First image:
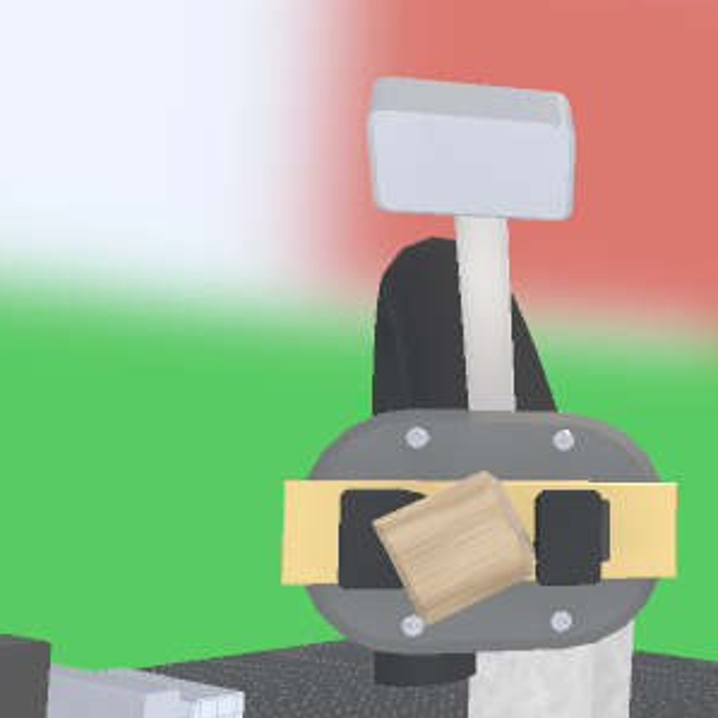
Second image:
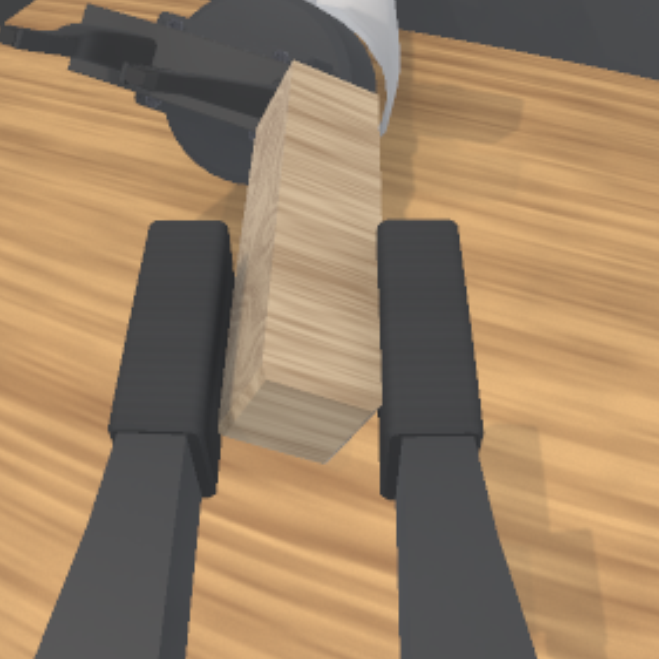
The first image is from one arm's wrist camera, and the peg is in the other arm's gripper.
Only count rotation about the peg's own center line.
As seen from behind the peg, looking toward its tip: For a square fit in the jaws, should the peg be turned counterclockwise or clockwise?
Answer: Counterclockwise

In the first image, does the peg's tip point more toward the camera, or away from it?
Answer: Toward
